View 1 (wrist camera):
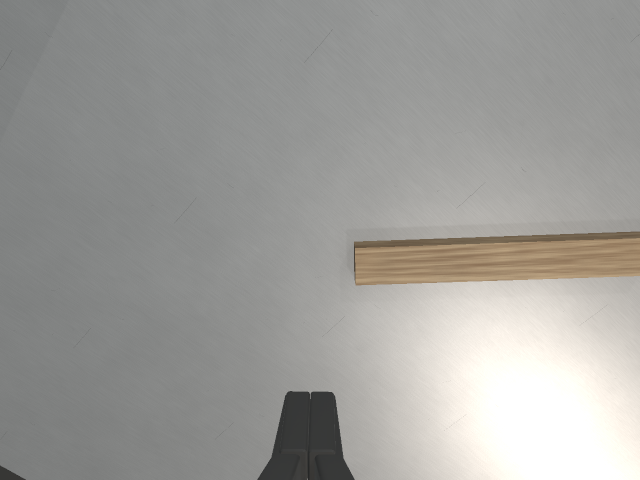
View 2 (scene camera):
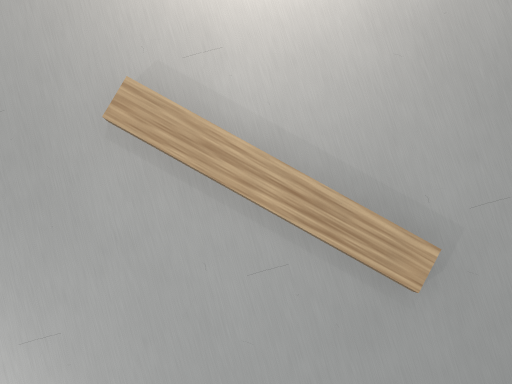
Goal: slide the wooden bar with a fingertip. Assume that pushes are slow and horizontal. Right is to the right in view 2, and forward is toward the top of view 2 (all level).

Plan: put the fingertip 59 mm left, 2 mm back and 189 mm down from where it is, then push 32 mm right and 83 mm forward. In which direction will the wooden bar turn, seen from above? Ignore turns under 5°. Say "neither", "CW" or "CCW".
CCW
